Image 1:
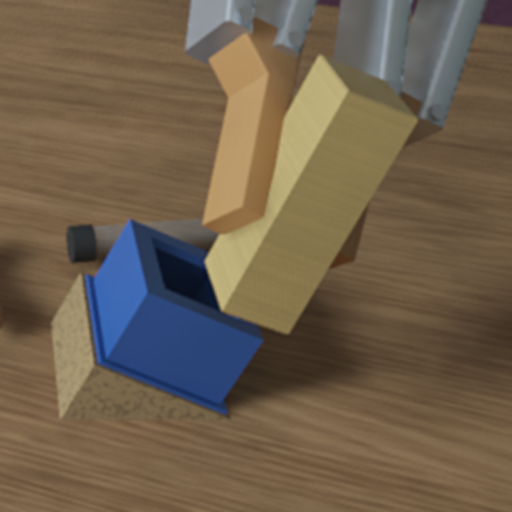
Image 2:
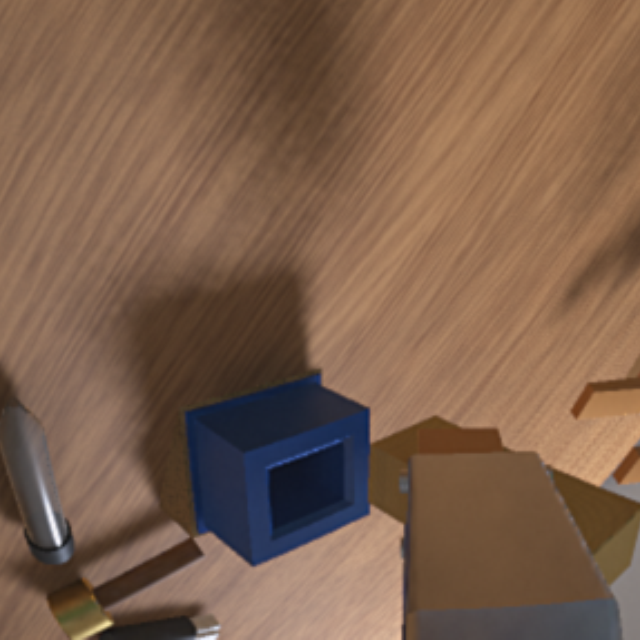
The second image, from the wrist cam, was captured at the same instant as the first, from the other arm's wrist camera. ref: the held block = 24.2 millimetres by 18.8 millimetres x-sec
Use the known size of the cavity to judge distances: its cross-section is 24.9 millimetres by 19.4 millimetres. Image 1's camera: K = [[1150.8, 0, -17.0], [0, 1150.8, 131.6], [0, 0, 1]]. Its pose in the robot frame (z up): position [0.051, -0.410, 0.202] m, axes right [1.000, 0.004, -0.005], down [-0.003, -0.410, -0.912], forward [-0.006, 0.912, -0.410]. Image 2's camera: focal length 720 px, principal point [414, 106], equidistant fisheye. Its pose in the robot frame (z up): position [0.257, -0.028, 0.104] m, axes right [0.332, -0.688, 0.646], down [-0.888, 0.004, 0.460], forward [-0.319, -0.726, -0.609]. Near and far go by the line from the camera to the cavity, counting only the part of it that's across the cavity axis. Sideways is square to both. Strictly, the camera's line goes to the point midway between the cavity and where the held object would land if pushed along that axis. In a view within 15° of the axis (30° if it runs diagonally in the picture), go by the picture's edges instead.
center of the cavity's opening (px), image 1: [193, 276]
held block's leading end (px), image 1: [244, 298]
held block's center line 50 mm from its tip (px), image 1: [337, 137]
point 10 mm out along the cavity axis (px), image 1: [211, 248]
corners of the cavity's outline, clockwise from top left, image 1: [157, 241], [215, 266], [231, 313], [169, 287]
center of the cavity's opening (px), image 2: [313, 487]
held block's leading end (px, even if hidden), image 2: [400, 457]
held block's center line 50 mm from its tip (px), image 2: [557, 536]
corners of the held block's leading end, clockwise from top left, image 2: [370, 443], [432, 416], [428, 469], [367, 499]
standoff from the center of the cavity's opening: 10.2 mm
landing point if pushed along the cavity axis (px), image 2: [374, 444]
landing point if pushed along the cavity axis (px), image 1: [225, 327]
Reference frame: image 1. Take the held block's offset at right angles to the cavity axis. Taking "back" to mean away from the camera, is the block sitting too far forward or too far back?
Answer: too far forward
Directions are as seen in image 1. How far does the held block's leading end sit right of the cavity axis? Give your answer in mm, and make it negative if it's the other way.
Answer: 14.4
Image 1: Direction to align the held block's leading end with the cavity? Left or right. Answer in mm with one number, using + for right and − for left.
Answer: -14.4
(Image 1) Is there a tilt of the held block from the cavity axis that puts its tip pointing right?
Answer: yes
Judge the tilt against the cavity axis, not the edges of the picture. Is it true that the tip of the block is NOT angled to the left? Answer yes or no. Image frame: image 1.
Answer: yes
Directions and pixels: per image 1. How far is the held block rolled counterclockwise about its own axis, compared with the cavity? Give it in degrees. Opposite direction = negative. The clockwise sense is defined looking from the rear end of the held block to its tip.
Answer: 0
